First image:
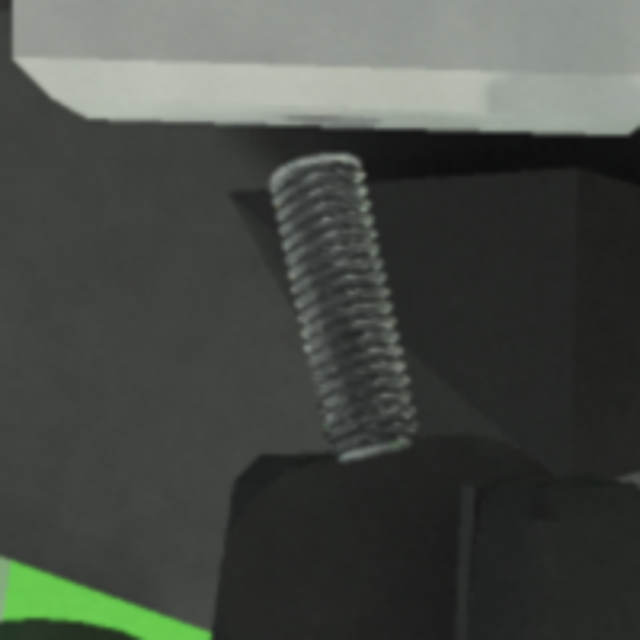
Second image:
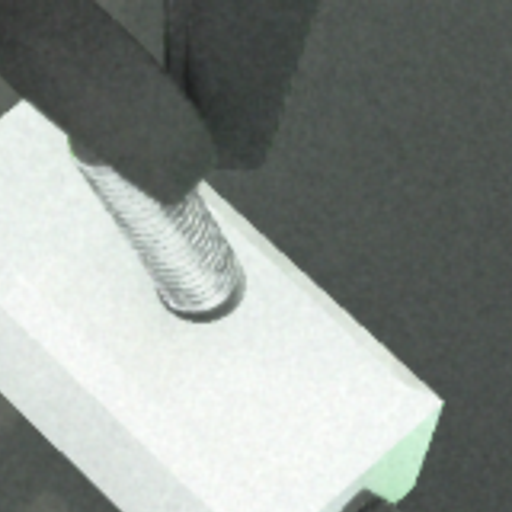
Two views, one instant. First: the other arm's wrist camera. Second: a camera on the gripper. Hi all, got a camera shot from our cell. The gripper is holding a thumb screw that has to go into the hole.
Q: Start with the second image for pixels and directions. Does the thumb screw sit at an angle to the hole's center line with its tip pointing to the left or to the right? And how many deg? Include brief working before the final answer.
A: Tip at (200, 276)
30 mm back along its center line: (45, 27)
If it were straight, that would be at (230, 6)
The difference has a component of 182.2 px to the left
At about 17.18 px/mm, that's 182.2 / 17.18 = 10.6 mm
Its rear end leans asin(10.6 / 30) = 21° that way, so its tip points to the right
Final answer: 21 degrees right

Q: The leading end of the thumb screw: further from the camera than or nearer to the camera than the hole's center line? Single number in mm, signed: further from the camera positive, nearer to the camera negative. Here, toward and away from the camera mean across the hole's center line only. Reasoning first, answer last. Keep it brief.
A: The second image: tip at (200, 276), hole at (200, 282)
The first image: tip at (314, 170), hole at (330, 119)
Let g be the gap along the axis, d the offset away from the second image's camera, and s the offset to the right in the second image
s ≈ -0.1 mm
In the second image it looks 0.4 mm out along the axis: 0.51 g + 0.86 d = 0.4
In the first image it looks 3.1 mm out along the axis: 1.0 g + 0.06 d + 0.05 s = 3.1
Solving: g = 3.2 mm, d = -1.4 mm
Final answer: -1.4
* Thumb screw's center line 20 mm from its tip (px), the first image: (380, 476)
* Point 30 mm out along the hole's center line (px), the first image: (316, 590)
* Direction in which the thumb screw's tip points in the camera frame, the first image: [-0.21, -0.97, 0.12]
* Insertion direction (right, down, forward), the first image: [0.03, -0.99, -0.15]
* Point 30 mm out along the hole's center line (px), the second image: (230, 21)
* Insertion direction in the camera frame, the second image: [0.02, 0.31, 0.95]
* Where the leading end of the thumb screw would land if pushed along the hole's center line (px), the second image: (197, 299)
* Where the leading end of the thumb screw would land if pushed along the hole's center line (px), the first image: (315, 117)

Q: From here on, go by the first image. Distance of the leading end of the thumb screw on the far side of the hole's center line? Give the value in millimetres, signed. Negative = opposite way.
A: -1.1

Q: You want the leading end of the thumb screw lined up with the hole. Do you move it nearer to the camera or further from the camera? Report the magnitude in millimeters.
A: 1.1 mm further
